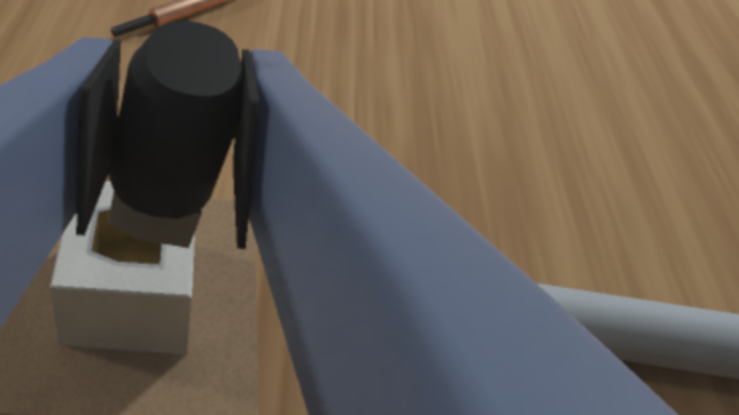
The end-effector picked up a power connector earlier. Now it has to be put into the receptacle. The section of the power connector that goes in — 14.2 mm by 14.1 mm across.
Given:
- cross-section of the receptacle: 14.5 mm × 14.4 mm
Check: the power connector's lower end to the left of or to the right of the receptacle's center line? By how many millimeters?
right, 4 mm
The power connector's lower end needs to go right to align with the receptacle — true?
no
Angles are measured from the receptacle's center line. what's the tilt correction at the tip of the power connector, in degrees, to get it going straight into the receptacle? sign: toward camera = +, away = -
+6°
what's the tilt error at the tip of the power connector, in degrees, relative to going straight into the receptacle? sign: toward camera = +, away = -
-6°
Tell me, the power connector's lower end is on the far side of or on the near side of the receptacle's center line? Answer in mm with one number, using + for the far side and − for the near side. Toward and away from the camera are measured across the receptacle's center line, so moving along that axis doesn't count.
-13
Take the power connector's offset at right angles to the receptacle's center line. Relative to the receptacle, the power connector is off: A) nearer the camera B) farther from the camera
A
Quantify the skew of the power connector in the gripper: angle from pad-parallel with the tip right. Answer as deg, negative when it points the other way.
-9
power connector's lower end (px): (151, 206)
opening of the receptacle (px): (128, 233)
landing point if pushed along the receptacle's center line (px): (151, 286)
